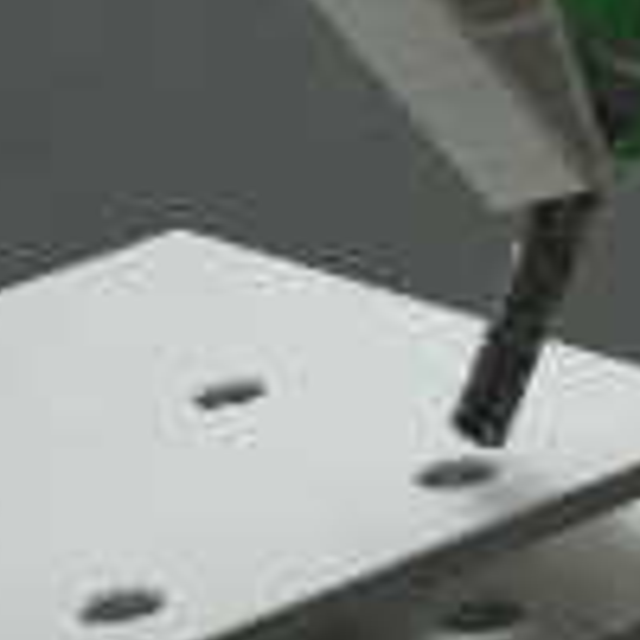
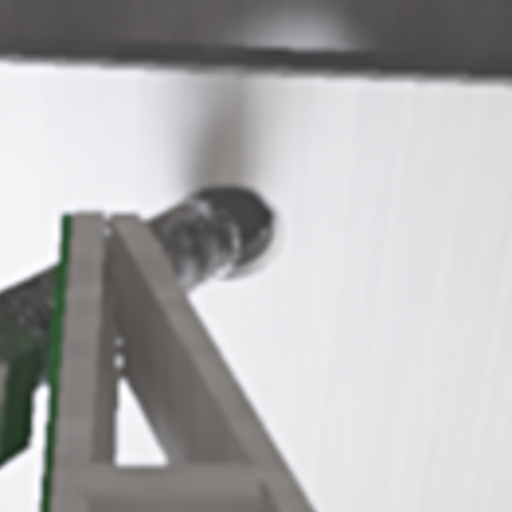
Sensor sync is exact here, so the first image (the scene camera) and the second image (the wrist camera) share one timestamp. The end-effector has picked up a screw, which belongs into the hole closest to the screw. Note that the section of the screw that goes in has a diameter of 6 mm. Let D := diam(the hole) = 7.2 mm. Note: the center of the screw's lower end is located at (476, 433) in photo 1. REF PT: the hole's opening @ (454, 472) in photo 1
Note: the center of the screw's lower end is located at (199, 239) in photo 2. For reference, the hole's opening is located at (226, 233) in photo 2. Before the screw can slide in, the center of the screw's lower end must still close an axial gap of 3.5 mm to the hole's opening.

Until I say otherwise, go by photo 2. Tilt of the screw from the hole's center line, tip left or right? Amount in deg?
right, 19 degrees
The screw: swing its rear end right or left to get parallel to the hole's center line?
right
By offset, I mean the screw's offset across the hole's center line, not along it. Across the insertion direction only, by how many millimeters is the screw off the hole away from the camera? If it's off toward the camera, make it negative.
-1.8 mm
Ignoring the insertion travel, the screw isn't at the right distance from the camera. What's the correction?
Move it farther from the camera.
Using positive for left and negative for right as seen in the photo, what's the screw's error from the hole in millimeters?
+1.9 mm
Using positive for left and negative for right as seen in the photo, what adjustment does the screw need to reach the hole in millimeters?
-1.9 mm
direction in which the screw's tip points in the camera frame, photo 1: [-0.32, 0.93, 0.20]
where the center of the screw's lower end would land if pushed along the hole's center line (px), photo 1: (482, 470)
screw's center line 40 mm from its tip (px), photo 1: (625, 51)
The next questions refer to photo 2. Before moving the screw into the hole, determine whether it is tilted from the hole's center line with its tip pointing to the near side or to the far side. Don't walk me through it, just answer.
far side
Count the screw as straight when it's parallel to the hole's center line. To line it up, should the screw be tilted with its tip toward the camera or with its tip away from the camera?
Tilt it 23° with its tip toward the camera.
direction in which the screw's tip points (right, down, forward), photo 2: [0.32, -0.26, 0.91]
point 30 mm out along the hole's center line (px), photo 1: (401, 161)
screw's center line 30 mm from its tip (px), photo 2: (6, 346)
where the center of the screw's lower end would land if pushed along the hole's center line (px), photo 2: (199, 211)
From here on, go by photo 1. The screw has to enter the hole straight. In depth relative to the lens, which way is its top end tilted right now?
Toward the lens
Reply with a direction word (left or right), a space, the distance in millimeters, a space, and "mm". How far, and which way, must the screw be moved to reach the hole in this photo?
left 2.6 mm
